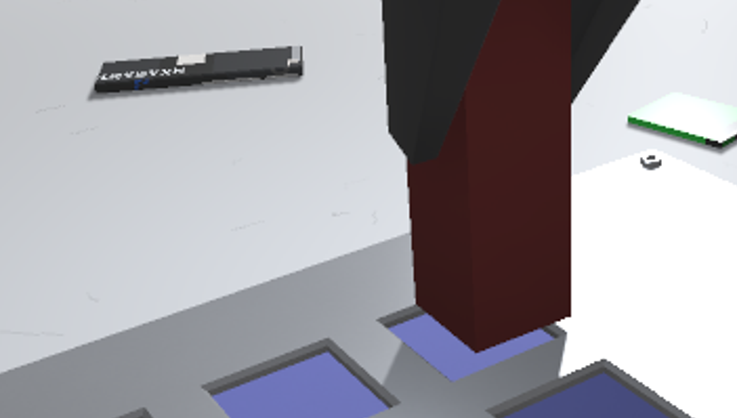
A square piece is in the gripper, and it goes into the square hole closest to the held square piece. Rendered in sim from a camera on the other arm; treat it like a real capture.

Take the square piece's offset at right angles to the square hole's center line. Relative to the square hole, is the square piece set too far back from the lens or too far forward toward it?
Too far back from the lens, 2.6 mm.
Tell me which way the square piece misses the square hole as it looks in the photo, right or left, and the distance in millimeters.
Right, 3.7 millimeters
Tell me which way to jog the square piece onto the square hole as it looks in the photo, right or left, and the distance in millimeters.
Left, 3.7 millimeters
